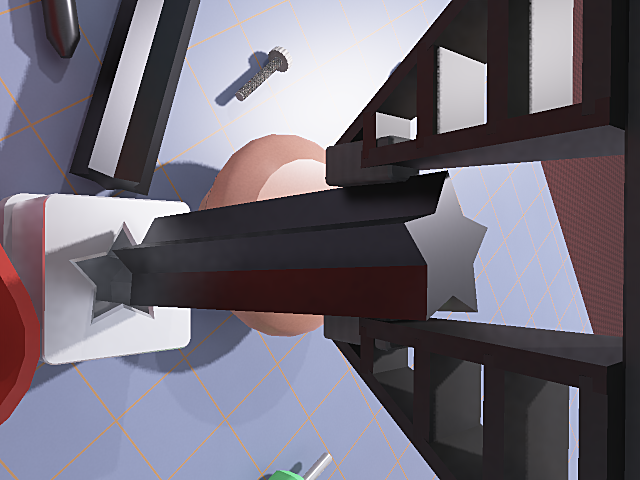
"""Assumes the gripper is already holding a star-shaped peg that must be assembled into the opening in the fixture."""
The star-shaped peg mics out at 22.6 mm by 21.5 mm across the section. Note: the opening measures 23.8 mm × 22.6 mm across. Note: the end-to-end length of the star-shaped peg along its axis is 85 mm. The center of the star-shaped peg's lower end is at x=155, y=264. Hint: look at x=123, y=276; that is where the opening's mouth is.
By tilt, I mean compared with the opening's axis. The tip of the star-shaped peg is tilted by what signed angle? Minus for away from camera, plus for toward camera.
+2°
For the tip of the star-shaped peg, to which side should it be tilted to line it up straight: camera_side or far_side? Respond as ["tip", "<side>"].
["tip", "far_side"]
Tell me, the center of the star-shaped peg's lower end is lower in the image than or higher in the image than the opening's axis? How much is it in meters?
0.003 m higher
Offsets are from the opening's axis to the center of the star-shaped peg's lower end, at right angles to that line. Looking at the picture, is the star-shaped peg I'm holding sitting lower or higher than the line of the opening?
higher
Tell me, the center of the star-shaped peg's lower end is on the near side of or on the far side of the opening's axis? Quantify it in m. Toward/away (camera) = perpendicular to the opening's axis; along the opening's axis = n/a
0.005 m to the far side
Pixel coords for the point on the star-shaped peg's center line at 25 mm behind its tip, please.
x=213, y=262
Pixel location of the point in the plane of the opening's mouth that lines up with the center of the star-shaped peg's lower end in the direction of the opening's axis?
x=141, y=264
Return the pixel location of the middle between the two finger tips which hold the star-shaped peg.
x=338, y=242
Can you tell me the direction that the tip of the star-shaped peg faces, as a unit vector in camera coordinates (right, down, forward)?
[-0.71, 0.06, 0.70]
